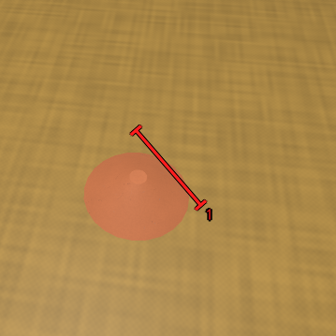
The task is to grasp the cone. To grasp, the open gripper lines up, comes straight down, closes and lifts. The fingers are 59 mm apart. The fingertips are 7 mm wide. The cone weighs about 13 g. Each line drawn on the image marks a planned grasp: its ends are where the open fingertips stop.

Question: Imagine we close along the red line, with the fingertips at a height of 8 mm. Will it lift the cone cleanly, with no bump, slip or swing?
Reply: No
